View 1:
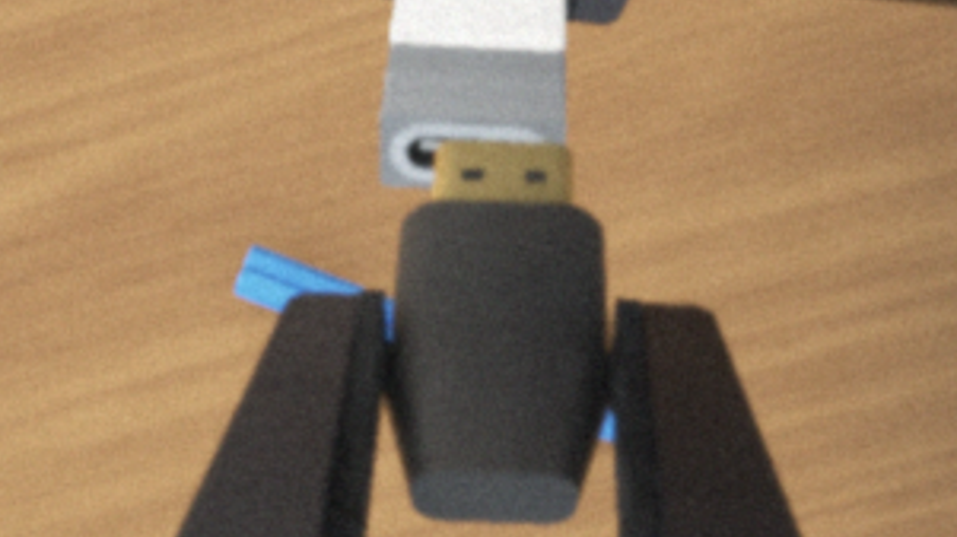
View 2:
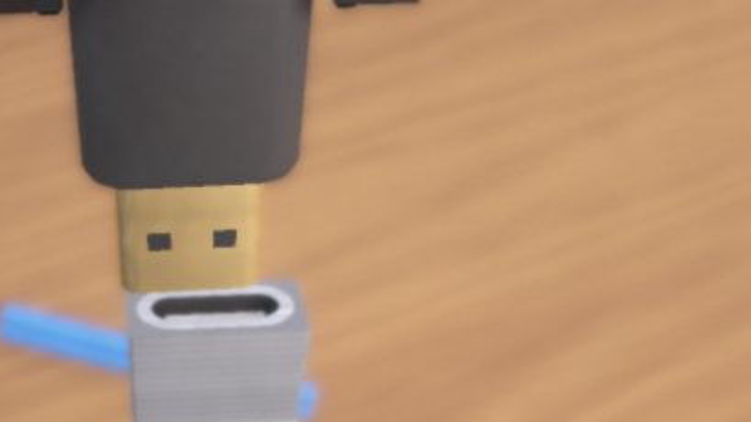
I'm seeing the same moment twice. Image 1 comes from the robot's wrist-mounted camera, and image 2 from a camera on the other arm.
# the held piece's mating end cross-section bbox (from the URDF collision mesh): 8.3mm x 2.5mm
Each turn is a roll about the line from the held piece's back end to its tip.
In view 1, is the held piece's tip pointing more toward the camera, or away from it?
away
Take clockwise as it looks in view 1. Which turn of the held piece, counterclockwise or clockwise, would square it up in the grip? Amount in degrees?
0°
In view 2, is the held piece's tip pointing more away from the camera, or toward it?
away
